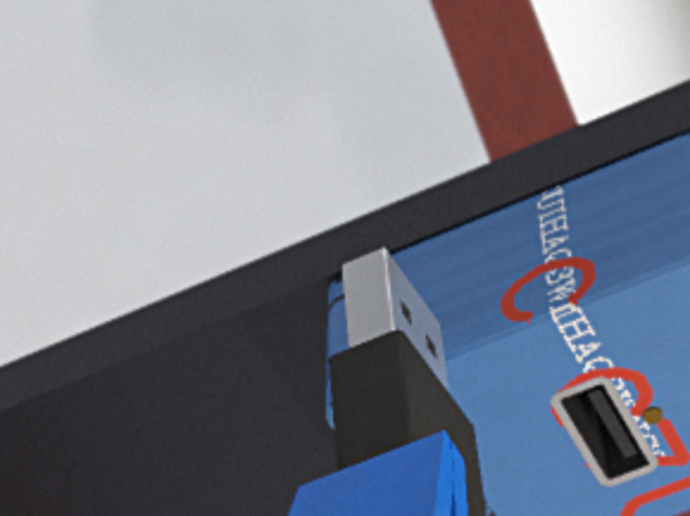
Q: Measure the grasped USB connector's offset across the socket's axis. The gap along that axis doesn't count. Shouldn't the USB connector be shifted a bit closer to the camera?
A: No

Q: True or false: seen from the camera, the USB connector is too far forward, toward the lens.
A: True

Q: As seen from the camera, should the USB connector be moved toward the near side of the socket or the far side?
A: far

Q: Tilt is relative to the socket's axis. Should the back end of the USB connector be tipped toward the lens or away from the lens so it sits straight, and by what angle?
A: Toward the lens, 8°

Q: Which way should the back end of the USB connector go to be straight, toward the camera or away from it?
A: Toward the camera, by 8°.

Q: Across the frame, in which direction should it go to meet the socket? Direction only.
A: right

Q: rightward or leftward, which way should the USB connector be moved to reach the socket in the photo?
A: rightward

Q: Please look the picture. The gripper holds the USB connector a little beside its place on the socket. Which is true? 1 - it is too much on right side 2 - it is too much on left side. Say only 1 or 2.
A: 2

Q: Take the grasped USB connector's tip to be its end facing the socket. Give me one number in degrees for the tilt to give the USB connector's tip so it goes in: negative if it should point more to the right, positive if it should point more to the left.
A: -3°
